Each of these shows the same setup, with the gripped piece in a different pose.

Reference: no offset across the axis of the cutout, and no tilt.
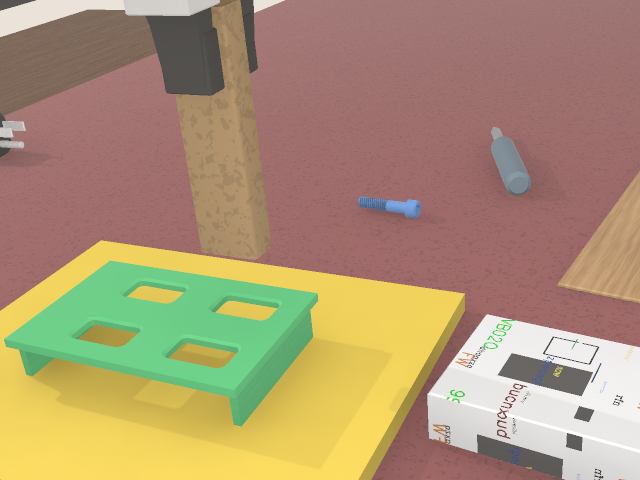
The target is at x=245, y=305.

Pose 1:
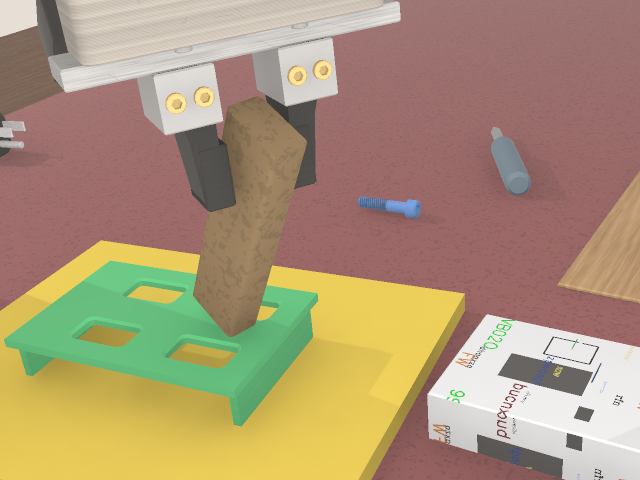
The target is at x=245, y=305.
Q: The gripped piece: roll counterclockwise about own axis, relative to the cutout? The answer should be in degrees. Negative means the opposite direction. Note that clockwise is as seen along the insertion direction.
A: -22.6
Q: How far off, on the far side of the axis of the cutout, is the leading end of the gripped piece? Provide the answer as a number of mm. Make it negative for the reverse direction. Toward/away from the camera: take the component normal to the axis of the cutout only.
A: -9.1
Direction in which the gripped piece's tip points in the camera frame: [-0.22, 0.66, 0.72]
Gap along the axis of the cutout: 5.7 mm

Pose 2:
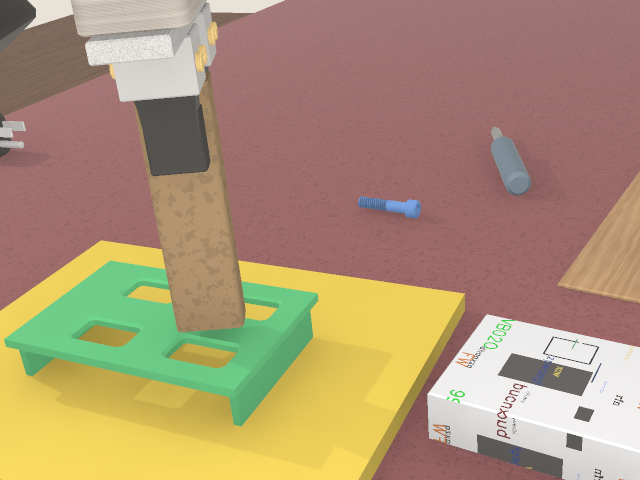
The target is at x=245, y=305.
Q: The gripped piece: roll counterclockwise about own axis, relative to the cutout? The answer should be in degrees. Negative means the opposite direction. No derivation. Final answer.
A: 25.4
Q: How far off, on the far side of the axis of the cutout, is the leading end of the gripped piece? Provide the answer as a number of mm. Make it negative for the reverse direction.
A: -14.7
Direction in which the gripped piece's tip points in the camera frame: [0.09, 0.89, 0.44]
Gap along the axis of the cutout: 5.0 mm

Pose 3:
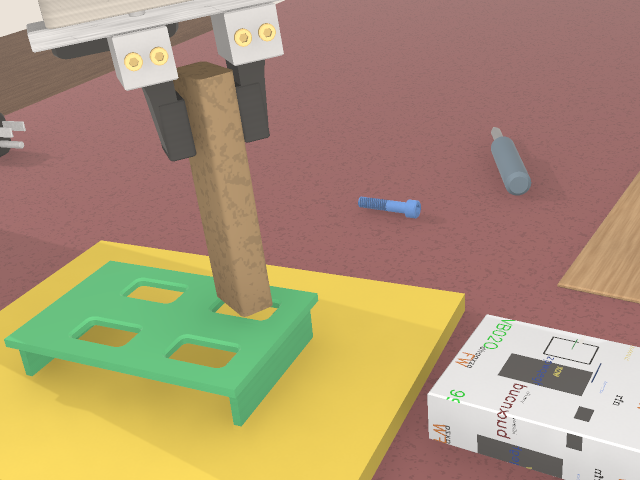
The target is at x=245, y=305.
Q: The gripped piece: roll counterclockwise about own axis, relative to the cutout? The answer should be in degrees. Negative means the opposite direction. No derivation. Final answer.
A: -32.6
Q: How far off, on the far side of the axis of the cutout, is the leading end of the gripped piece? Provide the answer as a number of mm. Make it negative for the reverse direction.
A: -0.1
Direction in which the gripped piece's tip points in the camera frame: [0.12, 0.89, 0.43]
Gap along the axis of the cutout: 2.6 mm

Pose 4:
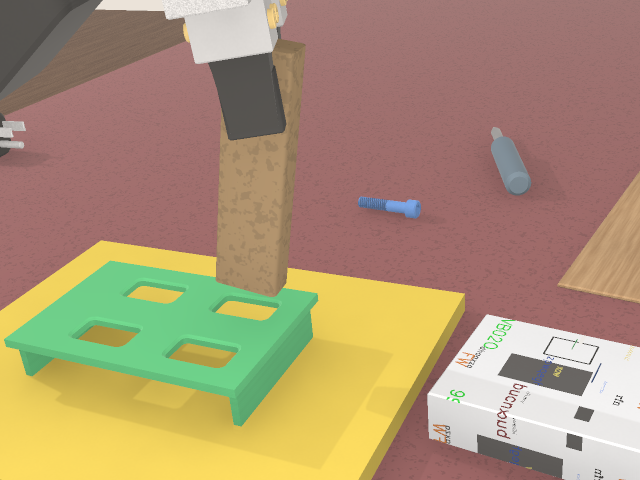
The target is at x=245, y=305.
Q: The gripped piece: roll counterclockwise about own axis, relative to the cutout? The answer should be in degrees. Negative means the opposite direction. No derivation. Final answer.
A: 4.9
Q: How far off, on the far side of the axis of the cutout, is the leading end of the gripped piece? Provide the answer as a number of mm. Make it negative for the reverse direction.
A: -7.2
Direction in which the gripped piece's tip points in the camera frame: [-0.09, 0.87, 0.49]
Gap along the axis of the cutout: 14.1 mm

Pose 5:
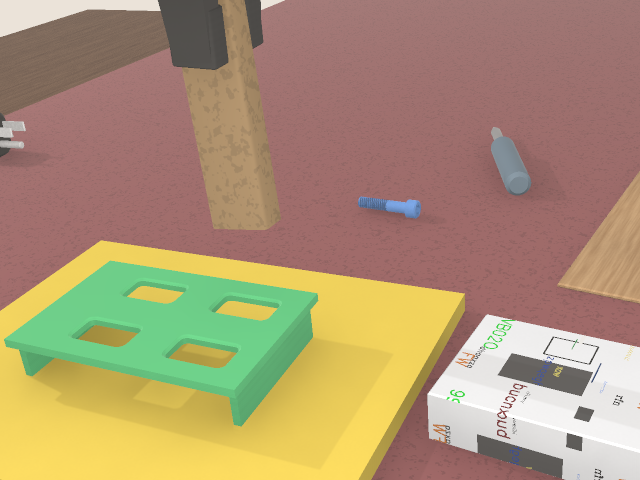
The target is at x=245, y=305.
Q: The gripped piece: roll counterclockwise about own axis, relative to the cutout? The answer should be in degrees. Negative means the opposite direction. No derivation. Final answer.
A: 0.4
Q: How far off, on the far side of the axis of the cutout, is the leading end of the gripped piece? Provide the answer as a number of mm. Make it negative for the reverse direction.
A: 10.3
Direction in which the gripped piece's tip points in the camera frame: [0.14, 0.93, 0.35]
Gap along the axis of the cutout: 29.1 mm

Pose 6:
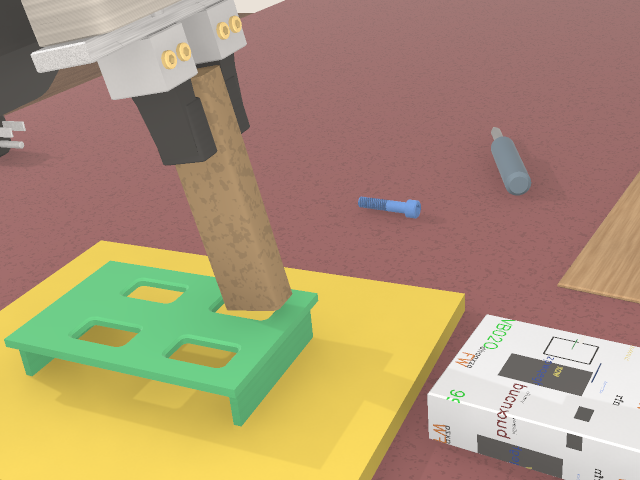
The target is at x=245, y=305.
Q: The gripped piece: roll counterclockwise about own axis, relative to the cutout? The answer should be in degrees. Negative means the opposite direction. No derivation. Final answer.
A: -0.7
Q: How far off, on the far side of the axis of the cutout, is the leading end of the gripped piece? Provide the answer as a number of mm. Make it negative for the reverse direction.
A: -3.2
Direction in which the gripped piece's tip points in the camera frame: [0.26, 0.88, 0.39]
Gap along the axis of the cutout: 2.8 mm

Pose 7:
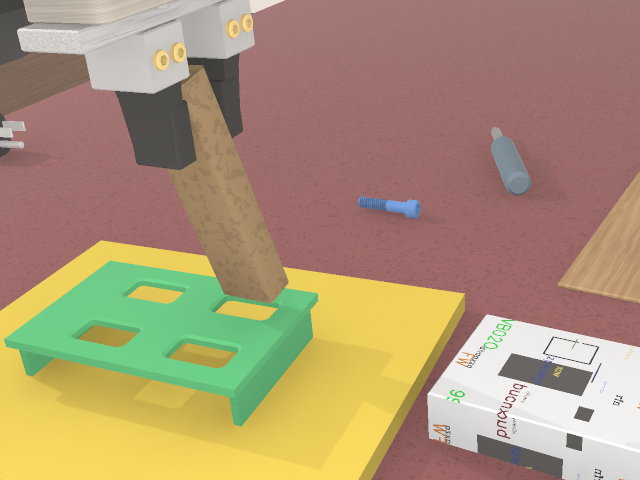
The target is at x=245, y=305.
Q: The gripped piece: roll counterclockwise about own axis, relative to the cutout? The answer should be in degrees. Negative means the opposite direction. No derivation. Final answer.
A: -8.4
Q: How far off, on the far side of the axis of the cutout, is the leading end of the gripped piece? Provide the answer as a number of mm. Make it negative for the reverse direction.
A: -3.9
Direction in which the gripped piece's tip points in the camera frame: [0.28, 0.77, 0.57]
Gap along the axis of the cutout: 9.5 mm
